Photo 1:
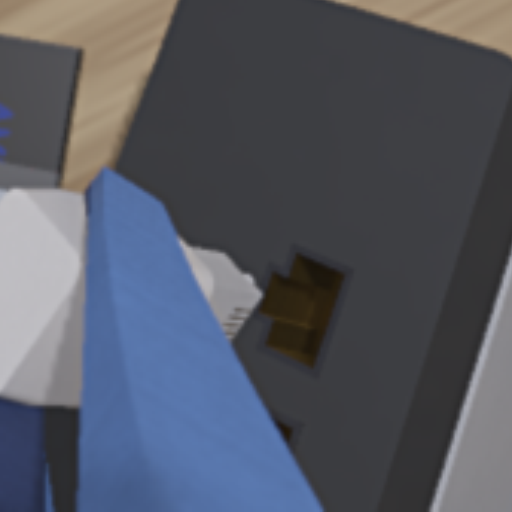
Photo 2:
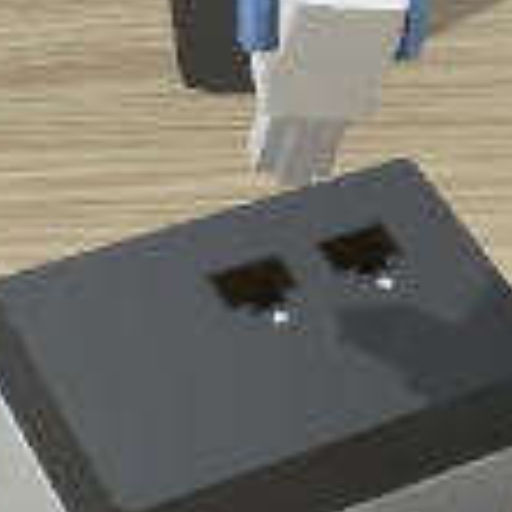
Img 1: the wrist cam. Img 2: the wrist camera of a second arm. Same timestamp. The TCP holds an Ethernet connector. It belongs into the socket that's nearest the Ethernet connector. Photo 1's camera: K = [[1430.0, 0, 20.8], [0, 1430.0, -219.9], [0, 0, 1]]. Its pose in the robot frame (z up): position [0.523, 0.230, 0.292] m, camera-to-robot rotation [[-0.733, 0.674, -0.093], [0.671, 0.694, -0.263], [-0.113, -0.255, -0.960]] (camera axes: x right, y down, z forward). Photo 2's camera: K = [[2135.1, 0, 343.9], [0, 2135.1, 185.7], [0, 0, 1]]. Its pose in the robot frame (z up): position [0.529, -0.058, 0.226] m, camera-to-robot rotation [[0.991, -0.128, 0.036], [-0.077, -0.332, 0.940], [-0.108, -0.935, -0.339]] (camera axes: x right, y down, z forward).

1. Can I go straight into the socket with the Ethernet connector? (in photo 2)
Not yet. Swing the Ethernet connector's tail end 6 degrees left, pivoting on its tip. Roll it 19 degrees counterclockwise, as seen from its tail end. Shift the Ethernet connector 2.1 mm left and 2.3 mm to the near side. Then push it straight in.
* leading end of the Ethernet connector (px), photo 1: (214, 315)
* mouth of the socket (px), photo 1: (305, 309)
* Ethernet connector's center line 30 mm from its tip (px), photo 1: (49, 295)
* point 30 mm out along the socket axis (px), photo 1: (198, 280)
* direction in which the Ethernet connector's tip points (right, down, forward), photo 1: [0.62, 0.33, 0.71]
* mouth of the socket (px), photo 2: (254, 281)
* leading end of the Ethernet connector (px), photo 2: (288, 159)
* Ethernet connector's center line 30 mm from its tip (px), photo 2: (336, 14)
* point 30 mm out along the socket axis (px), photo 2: (276, 143)
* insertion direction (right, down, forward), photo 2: [-0.14, 0.71, 0.69]
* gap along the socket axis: 25.0 mm
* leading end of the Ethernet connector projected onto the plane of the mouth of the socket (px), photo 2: (268, 272)
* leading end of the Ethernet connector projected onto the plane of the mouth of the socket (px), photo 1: (301, 336)
